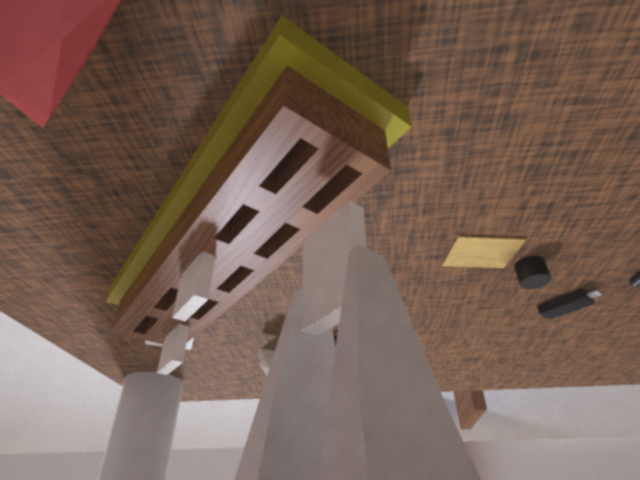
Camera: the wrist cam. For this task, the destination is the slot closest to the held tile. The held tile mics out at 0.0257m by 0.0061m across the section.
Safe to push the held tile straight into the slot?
Yes. It's lined up and straight, so push it straight in.
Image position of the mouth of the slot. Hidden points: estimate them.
(330, 191)
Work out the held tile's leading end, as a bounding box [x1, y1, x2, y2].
[303, 200, 363, 245]
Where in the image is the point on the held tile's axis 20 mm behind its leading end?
(333, 273)
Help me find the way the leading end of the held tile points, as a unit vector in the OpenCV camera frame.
[-0.01, -0.82, 0.58]
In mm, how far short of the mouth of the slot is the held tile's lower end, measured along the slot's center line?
16 mm
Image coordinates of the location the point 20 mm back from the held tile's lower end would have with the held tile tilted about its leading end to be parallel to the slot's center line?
(333, 273)
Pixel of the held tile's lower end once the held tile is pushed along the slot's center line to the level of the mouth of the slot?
(330, 191)
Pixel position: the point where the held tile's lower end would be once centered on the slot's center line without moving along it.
(331, 224)
